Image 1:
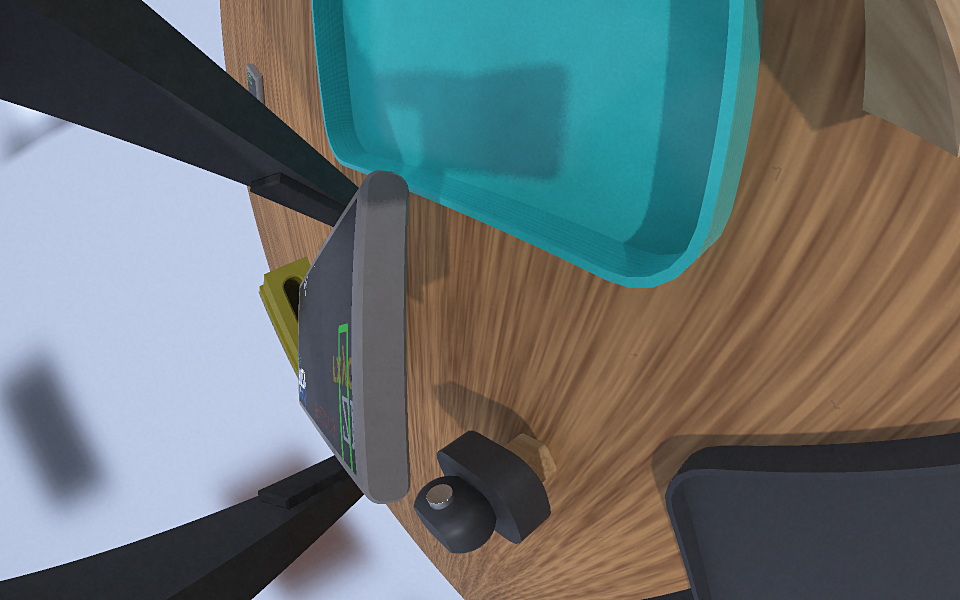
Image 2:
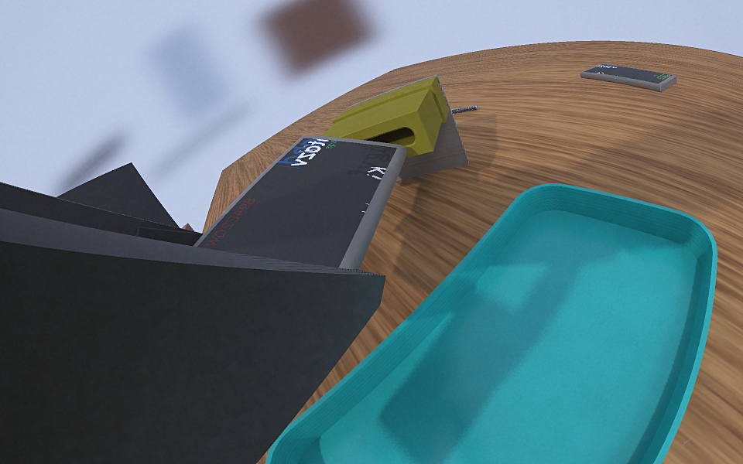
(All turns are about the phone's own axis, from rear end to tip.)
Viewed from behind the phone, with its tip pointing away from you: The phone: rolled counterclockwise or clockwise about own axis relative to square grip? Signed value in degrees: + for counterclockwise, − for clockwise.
-2
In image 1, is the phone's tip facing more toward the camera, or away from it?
Away
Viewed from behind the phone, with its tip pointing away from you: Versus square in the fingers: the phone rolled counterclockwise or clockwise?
Clockwise
